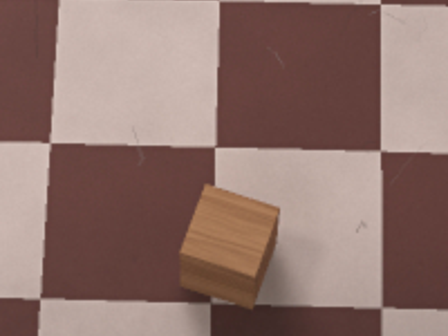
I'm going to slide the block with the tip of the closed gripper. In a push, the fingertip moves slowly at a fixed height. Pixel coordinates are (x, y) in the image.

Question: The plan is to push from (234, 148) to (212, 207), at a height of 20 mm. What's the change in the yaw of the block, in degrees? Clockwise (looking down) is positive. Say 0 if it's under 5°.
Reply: -30
